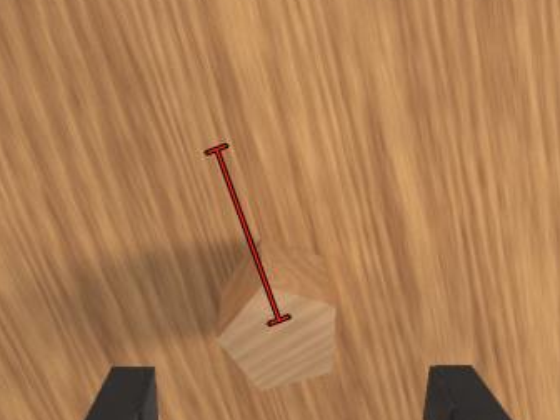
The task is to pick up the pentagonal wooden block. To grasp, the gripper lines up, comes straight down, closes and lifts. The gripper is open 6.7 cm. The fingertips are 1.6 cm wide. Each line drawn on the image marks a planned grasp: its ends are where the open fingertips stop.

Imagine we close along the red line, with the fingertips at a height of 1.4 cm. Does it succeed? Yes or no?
No
